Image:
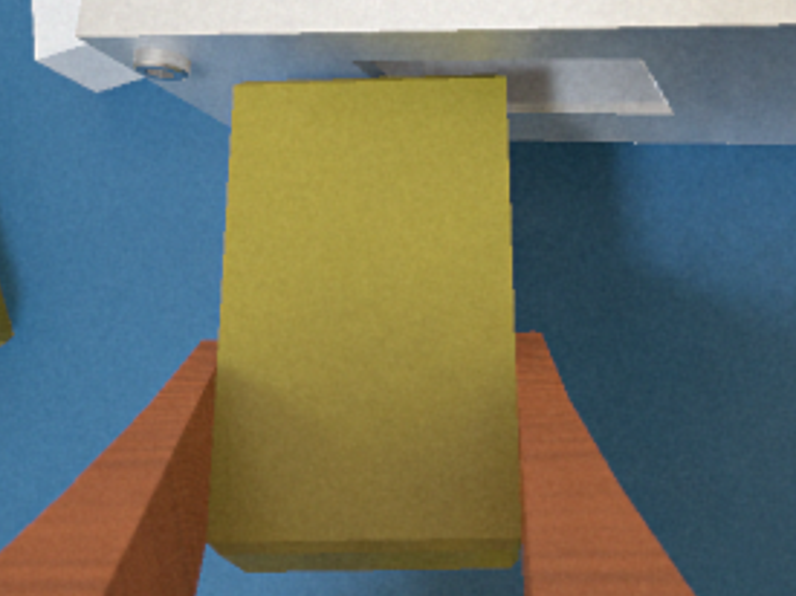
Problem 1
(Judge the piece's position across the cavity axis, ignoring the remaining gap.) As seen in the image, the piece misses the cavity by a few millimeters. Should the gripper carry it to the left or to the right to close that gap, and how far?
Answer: To the right, 12.0 mm
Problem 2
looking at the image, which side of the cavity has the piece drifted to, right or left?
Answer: left
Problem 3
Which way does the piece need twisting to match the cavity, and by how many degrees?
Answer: Counterclockwise, 17°
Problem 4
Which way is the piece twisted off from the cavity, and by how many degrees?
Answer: Clockwise, 17°
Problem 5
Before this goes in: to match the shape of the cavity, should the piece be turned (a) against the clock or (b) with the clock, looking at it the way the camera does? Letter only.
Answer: a
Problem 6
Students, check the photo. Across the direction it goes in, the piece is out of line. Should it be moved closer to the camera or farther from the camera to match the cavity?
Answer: Closer
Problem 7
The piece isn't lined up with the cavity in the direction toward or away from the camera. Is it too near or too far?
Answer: Too far
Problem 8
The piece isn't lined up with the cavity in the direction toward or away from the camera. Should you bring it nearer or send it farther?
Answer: Nearer
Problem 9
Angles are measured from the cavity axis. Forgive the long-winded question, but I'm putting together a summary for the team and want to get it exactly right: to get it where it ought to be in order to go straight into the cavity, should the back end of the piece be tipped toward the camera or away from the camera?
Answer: Away
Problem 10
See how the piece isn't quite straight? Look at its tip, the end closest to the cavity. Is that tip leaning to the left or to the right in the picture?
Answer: Left
